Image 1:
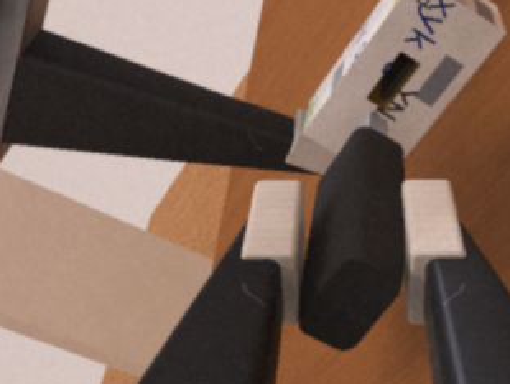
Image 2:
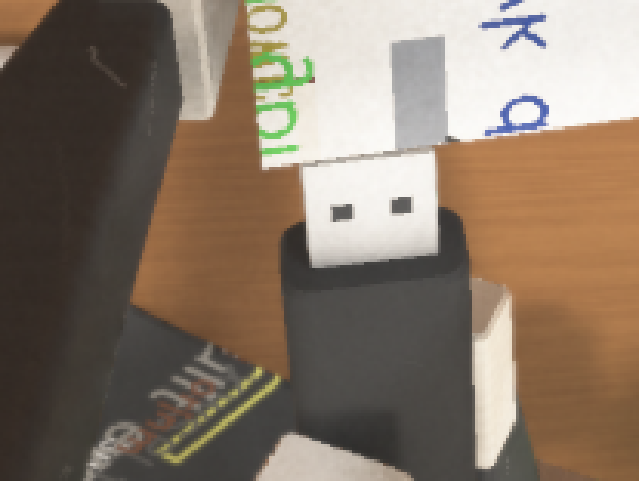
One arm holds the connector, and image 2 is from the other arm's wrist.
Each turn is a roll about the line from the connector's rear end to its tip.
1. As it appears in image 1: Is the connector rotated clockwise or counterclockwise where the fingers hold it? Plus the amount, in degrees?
Clockwise, 31.5°

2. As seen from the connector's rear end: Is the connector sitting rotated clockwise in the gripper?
Yes

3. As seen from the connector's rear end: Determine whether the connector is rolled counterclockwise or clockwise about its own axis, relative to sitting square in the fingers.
Clockwise
